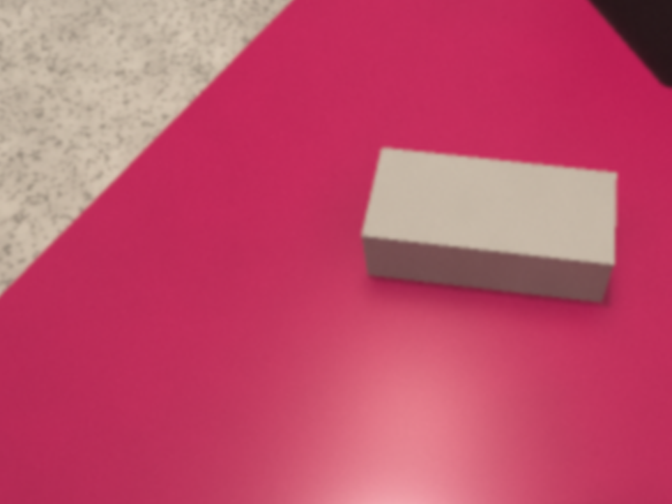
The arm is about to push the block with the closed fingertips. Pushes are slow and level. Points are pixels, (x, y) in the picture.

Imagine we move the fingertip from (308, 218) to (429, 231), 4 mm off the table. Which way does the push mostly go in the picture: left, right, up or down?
right

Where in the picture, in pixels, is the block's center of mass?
(490, 224)

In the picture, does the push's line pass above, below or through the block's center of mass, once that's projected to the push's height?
Through it

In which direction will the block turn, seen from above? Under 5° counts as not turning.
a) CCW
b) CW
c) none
c
